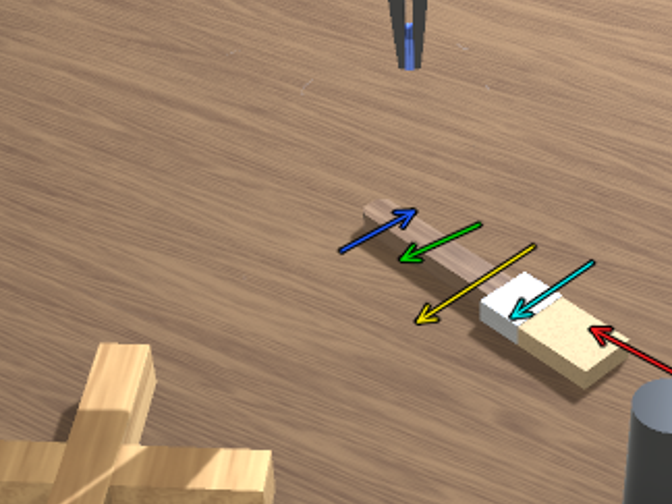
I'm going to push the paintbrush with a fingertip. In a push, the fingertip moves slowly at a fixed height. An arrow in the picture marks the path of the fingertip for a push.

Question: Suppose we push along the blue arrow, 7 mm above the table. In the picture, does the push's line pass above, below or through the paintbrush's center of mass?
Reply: Above it

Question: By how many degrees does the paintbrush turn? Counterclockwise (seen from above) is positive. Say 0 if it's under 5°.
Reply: -16
